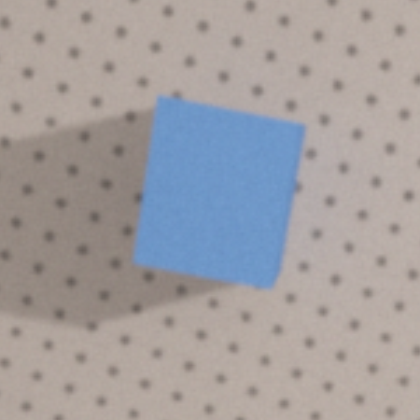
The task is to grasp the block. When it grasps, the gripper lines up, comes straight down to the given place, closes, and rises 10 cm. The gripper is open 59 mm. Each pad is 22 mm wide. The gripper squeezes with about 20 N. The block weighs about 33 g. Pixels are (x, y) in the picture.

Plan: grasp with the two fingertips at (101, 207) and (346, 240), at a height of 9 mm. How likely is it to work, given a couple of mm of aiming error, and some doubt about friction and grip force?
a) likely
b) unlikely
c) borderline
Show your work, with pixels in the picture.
Way in: clear.
The fingers overlap it by 22 mm from their tips.
Width at the pads: 31 mm
Once gripped, the pads press on it head-on.
Weight: about 33 g
Center of mass: (224, 191), 11 mm horizontally from the middle of where it's gripped
The pads can hold that.
Answer: a
